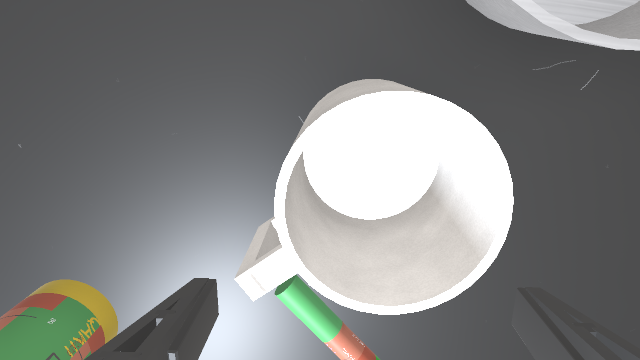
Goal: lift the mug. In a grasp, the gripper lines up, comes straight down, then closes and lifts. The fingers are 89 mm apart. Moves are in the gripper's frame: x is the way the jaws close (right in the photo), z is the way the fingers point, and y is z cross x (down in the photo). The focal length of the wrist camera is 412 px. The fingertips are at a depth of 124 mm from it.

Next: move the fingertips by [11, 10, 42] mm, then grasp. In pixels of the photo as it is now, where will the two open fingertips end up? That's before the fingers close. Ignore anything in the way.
[275, 261] and [495, 267]

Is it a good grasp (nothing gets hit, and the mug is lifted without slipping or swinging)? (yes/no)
no

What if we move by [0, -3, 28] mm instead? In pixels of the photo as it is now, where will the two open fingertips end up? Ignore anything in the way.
[238, 249] and [482, 255]

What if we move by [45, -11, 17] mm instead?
[363, 245] and [636, 252]

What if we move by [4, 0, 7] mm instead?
[235, 284] and [515, 292]

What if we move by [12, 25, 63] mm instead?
[283, 270] and [475, 275]

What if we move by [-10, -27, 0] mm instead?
[177, 214] and [489, 221]

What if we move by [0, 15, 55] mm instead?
[254, 257] and [456, 262]

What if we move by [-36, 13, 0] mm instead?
[107, 329] and [388, 338]
